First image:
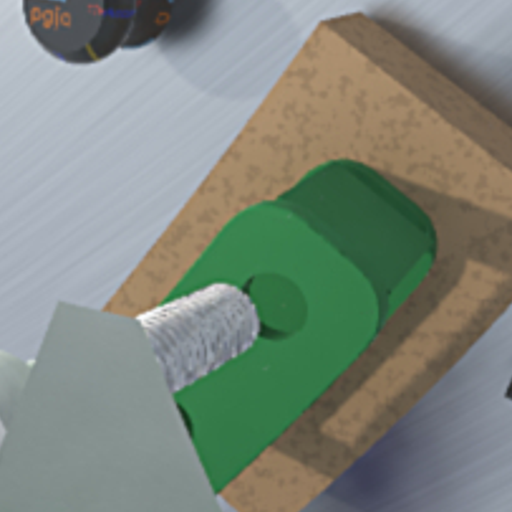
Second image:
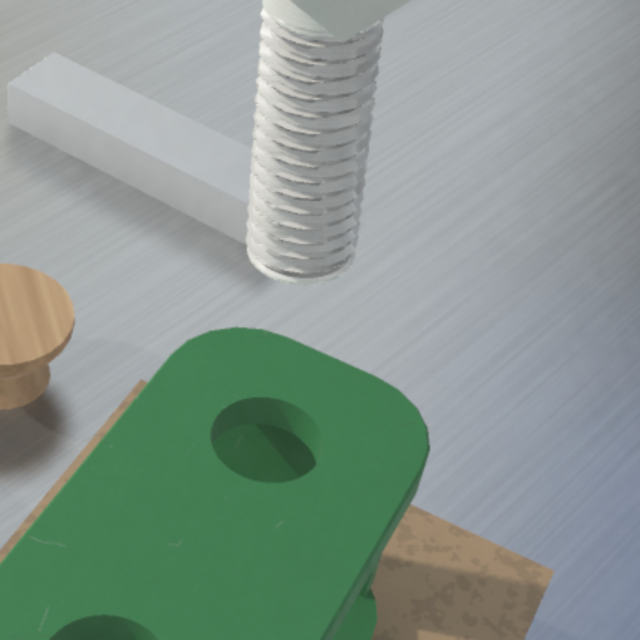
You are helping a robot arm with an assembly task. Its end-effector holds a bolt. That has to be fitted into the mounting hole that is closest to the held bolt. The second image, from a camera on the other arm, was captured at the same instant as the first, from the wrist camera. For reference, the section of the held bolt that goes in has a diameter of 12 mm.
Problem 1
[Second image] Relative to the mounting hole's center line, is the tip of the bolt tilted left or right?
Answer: right

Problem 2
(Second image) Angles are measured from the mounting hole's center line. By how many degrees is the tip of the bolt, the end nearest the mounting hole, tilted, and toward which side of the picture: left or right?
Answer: 4° to the right

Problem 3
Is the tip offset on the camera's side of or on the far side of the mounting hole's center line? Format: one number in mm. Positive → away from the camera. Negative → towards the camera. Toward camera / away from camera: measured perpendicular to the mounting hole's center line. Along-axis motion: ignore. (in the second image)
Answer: 6.6

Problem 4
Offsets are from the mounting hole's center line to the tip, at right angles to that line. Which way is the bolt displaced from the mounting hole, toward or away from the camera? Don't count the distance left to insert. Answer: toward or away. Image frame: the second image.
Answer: away

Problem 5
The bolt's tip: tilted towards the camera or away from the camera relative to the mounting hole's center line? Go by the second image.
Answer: towards
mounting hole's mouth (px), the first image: (272, 306)
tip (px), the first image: (225, 319)
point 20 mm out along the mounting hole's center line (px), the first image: (221, 347)
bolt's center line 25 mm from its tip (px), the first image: (132, 366)
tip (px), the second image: (300, 253)
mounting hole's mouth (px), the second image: (267, 438)
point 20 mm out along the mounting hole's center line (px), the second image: (290, 314)
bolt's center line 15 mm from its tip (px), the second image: (311, 136)
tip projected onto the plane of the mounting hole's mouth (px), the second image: (273, 397)
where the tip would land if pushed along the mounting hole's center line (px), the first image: (283, 274)

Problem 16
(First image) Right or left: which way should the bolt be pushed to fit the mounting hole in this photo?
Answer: It should be pushed to the left.
